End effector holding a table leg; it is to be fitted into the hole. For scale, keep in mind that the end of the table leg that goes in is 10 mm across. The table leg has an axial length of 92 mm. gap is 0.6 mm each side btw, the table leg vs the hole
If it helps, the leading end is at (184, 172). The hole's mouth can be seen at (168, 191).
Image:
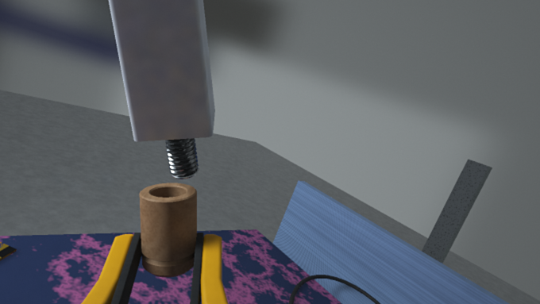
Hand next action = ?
Swing the table leg's tail end 7° right and 15° to the far side, pivoting on its leading end. Move the table leg 5.4 mm left and 9.3 mm to the near side. Then slide it straight in.
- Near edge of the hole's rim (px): (168, 197)
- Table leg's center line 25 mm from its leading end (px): (174, 103)
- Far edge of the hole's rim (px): (168, 185)
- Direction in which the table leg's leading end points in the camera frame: [0.07, 0.90, 0.43]
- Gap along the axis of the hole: 3.4 mm
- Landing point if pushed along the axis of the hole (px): (184, 181)
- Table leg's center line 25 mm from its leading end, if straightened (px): (183, 99)
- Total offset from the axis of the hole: 10.8 mm
